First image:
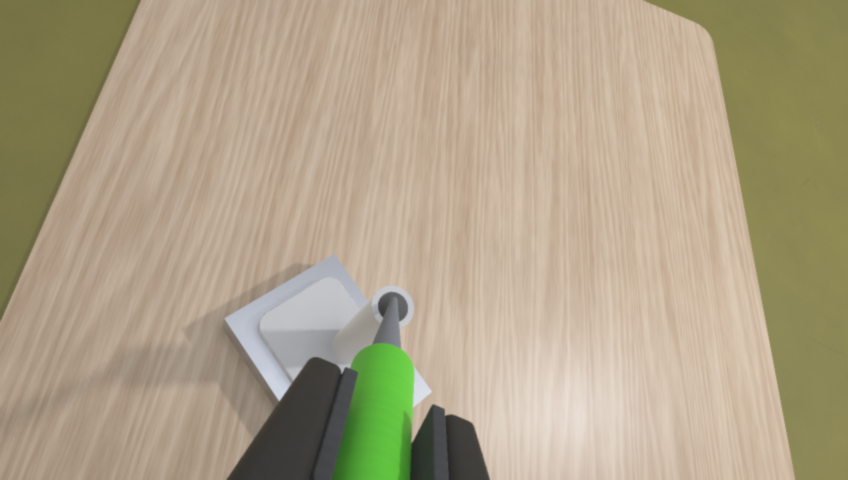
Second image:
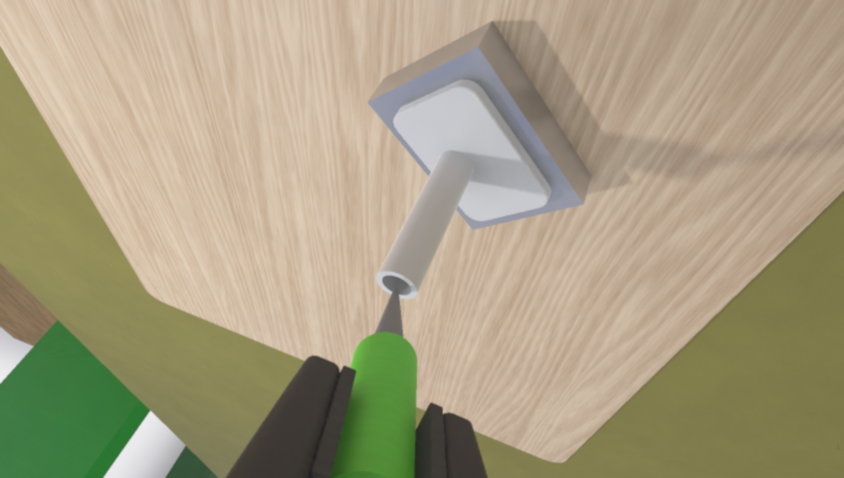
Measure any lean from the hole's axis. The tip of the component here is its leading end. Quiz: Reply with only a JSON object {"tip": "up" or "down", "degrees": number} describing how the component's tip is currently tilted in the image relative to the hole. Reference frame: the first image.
{"tip": "up", "degrees": 38}
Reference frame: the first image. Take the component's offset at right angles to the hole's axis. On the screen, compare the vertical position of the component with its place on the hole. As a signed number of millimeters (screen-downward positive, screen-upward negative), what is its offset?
-2.0 mm
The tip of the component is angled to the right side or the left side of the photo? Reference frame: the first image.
It is angled to the right side.
